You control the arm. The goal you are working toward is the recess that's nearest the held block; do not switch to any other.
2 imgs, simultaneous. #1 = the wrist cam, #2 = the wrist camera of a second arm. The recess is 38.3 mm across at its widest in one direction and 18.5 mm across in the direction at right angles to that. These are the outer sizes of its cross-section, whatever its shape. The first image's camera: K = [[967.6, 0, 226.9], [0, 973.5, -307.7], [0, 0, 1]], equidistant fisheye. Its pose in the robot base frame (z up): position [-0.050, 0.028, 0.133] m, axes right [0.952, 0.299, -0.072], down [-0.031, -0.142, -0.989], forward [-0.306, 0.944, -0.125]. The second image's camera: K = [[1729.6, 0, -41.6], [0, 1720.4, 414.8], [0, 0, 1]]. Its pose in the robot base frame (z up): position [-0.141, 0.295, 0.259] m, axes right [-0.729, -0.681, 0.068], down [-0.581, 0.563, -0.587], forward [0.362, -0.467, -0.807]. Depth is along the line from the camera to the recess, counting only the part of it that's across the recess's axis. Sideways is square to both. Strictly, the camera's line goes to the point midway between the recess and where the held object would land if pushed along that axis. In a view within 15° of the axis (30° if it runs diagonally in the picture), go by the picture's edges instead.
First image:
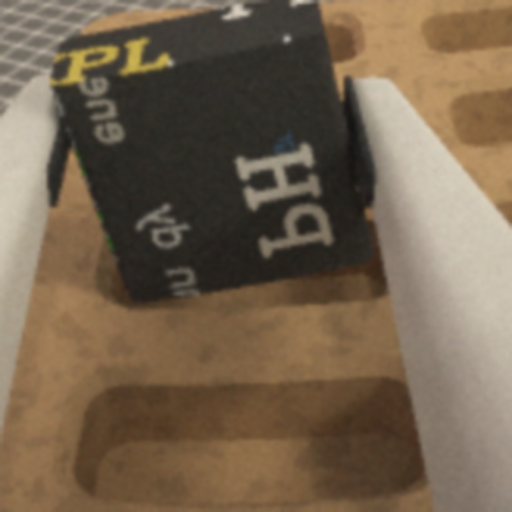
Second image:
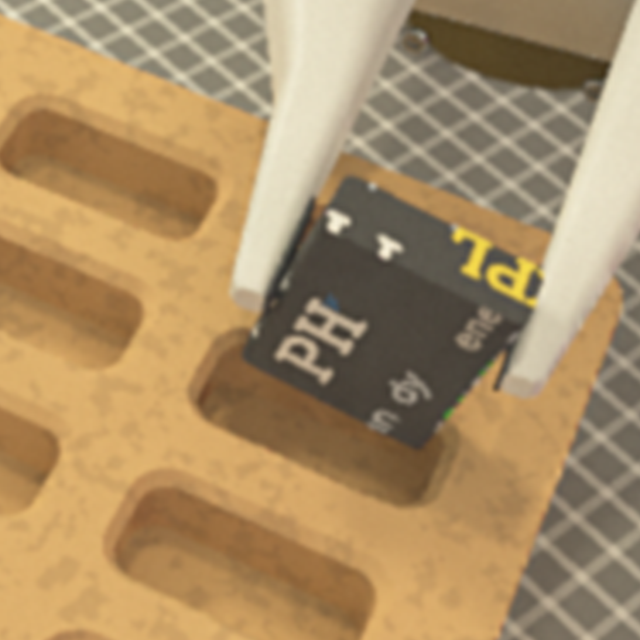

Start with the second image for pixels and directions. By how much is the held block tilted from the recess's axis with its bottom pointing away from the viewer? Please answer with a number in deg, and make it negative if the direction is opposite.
0.1
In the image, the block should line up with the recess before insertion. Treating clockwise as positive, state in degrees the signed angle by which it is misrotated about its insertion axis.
-2.5°
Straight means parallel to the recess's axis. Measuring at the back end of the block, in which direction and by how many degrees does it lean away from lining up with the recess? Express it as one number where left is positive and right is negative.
-8.9°
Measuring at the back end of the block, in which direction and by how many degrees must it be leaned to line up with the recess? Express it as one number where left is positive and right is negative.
+8.9°
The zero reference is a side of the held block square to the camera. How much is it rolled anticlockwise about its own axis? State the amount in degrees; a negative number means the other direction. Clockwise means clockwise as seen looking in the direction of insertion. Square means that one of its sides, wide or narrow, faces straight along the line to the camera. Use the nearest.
9.7
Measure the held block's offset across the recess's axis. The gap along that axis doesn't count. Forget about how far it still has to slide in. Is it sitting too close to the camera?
No
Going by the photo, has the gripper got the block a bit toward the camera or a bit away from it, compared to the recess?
A bit away from the camera, 5.0 mm.
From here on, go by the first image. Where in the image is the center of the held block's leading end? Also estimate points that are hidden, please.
(249,256)
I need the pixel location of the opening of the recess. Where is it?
(252,253)
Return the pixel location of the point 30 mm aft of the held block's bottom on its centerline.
(194,69)
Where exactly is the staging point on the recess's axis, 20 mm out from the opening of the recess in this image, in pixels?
(242,136)
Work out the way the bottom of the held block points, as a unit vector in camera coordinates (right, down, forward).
[0.23, 0.97, 0.12]
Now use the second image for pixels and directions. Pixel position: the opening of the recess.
(323,415)
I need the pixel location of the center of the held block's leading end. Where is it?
(340,379)
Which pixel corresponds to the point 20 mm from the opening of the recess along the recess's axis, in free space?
(355,336)
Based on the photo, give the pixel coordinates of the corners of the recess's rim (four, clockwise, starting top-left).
(233,328), (456,423), (419,508), (189,406)
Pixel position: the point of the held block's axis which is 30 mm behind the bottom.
(422,266)
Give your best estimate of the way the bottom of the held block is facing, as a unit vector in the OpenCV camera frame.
[-0.21, 0.52, 0.83]
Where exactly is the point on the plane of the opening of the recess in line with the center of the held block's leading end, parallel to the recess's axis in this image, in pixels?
(334,393)
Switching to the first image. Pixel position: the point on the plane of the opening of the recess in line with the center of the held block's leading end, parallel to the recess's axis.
(251,277)
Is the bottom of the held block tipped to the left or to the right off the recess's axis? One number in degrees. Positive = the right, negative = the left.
8.9
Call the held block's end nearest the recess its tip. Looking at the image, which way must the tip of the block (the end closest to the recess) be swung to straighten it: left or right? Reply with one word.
left
